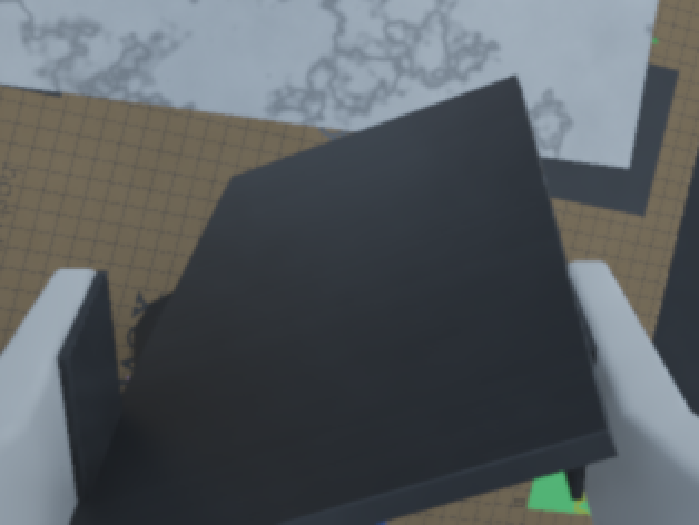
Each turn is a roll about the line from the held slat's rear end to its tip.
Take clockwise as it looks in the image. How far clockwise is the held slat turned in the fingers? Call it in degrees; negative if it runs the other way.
-22
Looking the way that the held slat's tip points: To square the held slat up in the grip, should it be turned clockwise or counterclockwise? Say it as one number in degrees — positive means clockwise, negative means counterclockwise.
22
